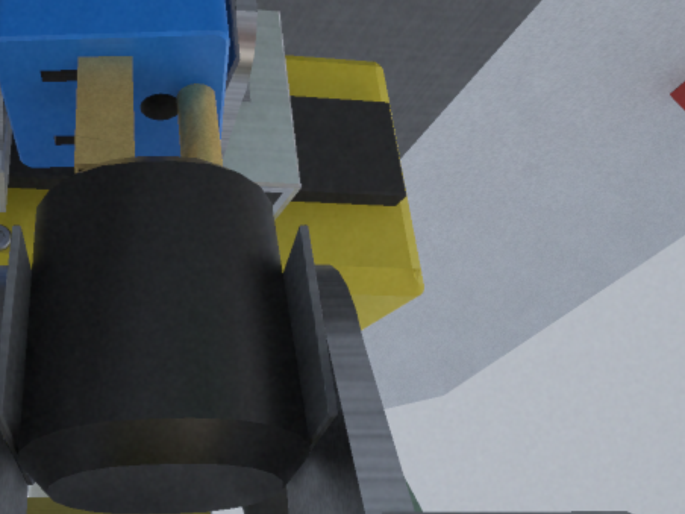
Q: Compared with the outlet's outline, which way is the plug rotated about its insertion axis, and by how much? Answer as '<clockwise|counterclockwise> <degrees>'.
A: clockwise 2

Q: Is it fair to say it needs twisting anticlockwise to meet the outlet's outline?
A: Yes

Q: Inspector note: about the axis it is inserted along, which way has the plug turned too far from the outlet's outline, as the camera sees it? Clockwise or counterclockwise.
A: clockwise

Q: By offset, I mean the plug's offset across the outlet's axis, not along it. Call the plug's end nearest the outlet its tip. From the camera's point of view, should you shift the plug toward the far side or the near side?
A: The far side

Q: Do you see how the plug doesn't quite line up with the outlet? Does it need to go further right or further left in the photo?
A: It needs to go further left.
